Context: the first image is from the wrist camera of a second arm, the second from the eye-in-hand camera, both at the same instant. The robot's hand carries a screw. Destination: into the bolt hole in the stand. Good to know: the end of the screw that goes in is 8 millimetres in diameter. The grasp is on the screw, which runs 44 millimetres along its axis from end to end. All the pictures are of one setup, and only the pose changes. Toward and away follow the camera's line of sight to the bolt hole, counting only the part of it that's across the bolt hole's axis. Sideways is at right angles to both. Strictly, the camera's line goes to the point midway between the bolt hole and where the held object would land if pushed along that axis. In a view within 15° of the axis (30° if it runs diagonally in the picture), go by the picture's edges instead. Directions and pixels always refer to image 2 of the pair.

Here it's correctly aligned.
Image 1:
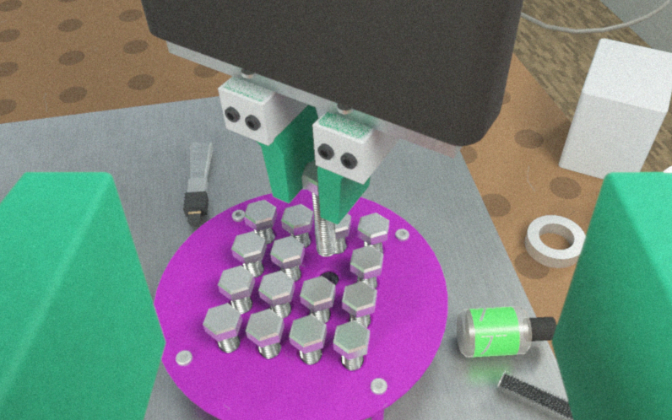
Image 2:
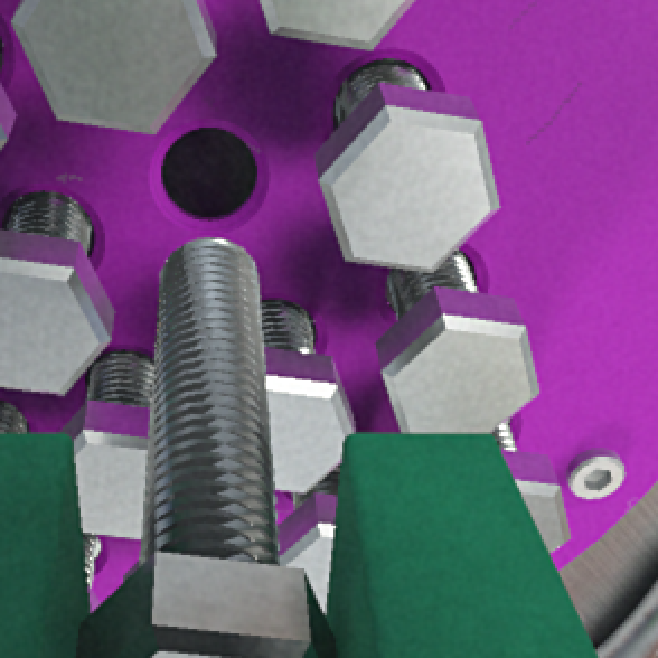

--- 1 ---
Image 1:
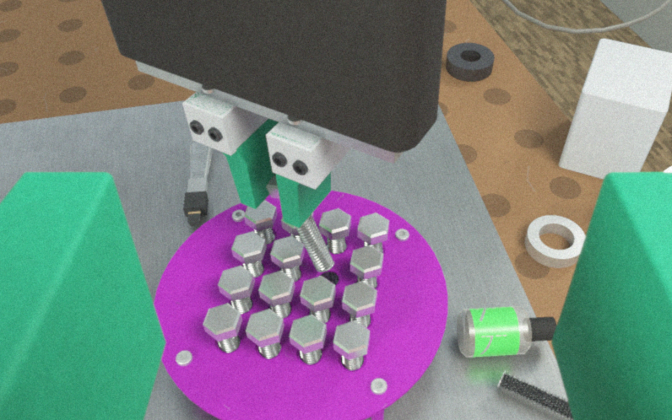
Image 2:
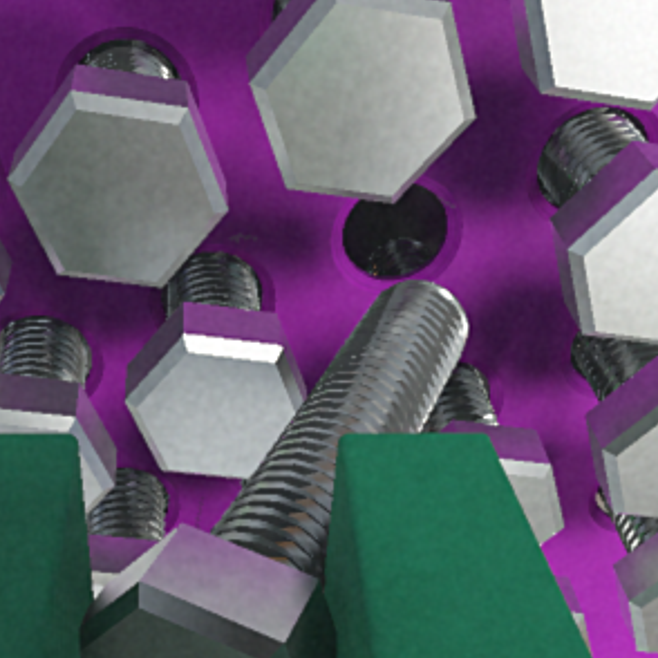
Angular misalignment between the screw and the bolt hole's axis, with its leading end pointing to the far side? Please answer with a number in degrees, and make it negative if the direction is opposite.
14

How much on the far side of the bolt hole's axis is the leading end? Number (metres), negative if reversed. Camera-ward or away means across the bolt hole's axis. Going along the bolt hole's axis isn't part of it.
0.0021

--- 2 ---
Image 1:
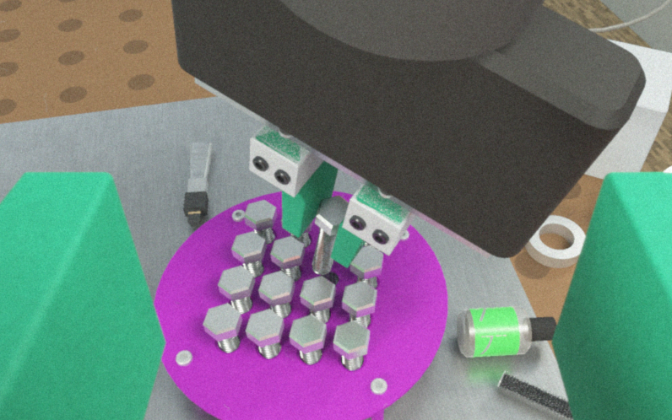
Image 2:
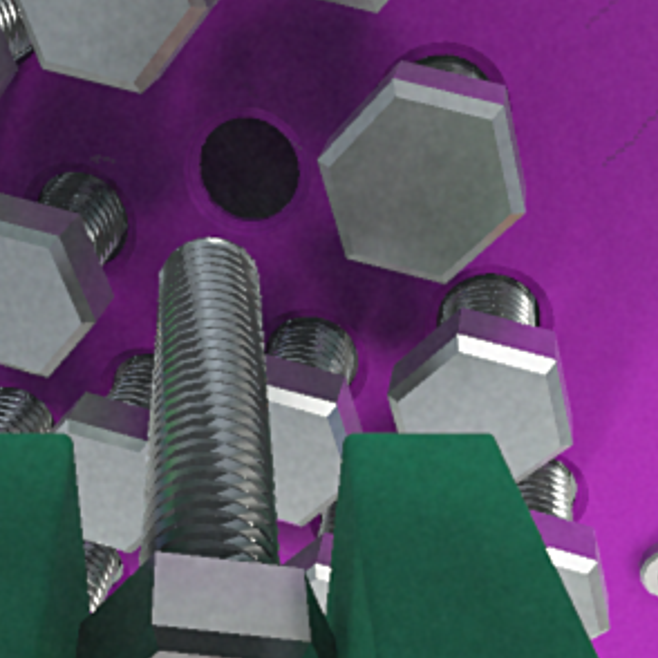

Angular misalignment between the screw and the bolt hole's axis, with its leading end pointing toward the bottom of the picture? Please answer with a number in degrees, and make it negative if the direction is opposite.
-5

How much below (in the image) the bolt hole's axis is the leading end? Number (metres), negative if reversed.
0.0043

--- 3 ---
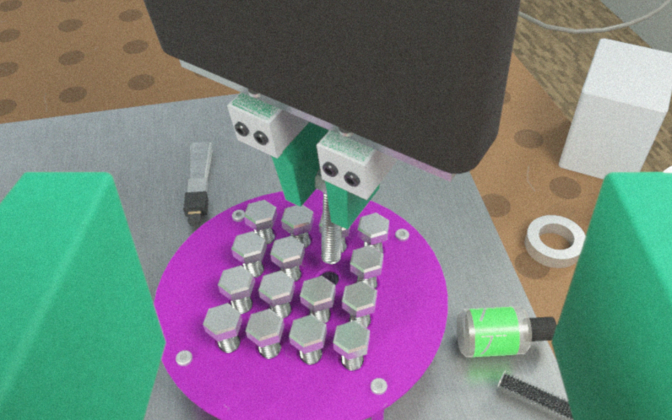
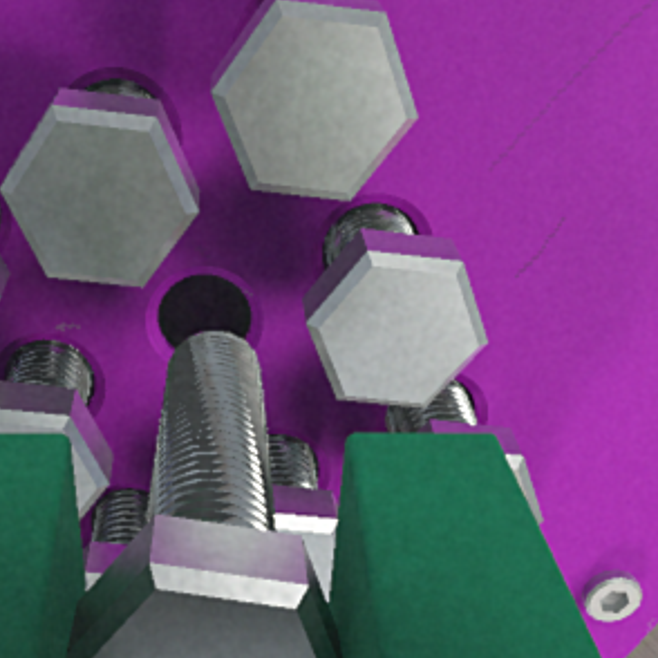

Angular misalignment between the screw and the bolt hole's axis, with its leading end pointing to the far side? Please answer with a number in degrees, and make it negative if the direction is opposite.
7

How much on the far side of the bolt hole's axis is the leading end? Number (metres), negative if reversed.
-0.0013

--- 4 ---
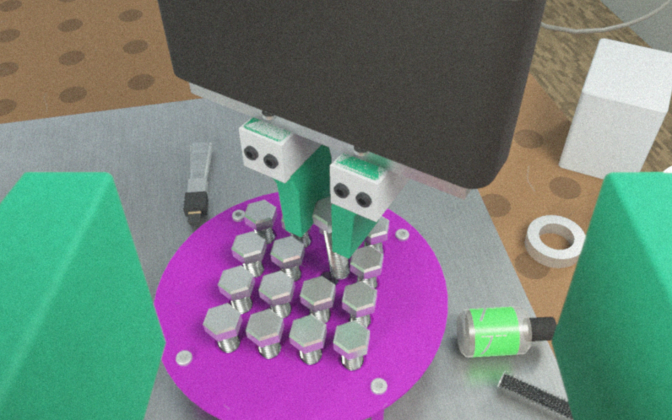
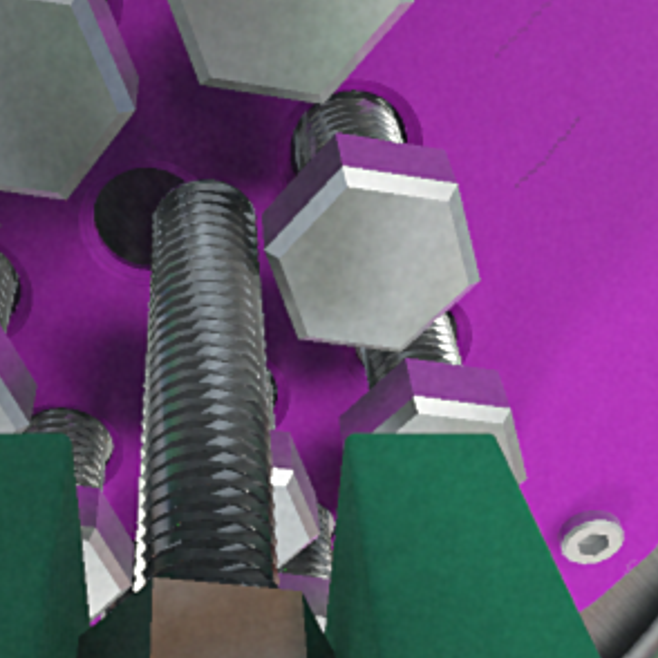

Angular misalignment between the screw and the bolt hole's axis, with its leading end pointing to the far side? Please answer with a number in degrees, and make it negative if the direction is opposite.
-6

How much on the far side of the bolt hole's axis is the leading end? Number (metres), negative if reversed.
-0.0028

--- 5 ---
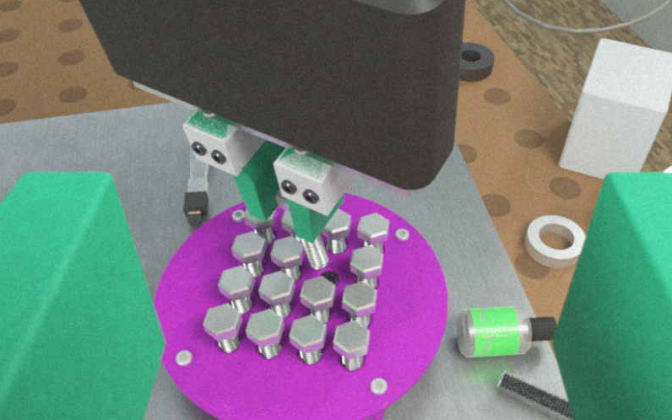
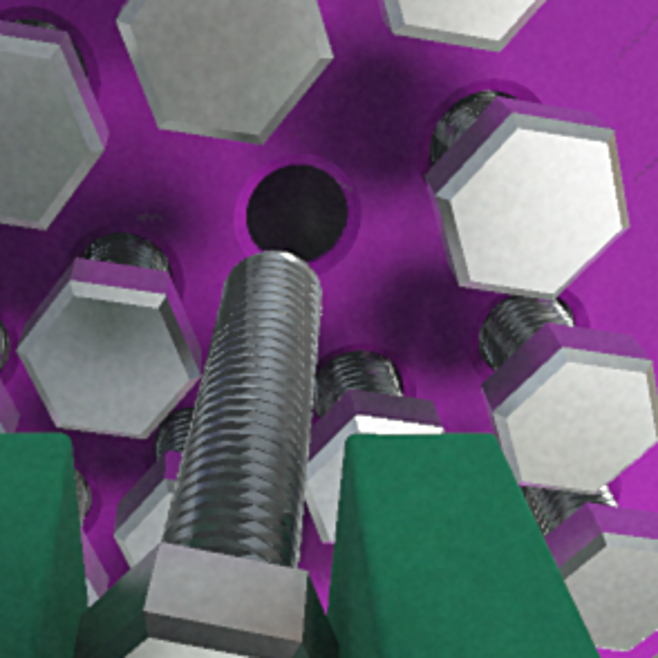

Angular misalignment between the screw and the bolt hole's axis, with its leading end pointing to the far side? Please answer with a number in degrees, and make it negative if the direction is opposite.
-4

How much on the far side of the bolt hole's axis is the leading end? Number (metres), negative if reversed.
0.0016
